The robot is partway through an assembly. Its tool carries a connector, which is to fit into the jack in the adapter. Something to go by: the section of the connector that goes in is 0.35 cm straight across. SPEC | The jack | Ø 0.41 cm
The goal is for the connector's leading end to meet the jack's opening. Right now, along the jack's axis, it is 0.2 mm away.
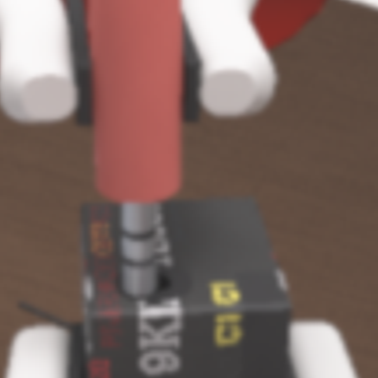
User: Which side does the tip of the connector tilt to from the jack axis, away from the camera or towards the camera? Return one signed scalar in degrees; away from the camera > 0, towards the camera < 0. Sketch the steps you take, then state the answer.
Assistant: Tip at (139,290)
30 mm back along its center line: (136,40)
If it were straight, that would be at (139,36)
The difference has a component of 3.9 px towards the camera
At about 3.59 px/mm, that's 3.9 / 3.59 = 1.1 mm
Its tail end leans asin(1.1 / 30) = 2° that way, so its tip points away from the camera
Answer: 2
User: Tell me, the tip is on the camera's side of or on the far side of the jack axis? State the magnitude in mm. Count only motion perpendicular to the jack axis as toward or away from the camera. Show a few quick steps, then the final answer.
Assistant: Tip at (139,290), jack at (153,282)
Gap along the axis ≈ 0.2 mm
Pushed straight in, it lands at (139,292)
Its miss has a component of 9.3 px towards the camera
Scale that way ≈ 4.67 px/mm
Offset = 9.3 / 4.67 = 2.0 mm
Answer: Camera's side, 2.0 mm
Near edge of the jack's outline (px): (153,292)
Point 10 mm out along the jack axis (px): (154,205)
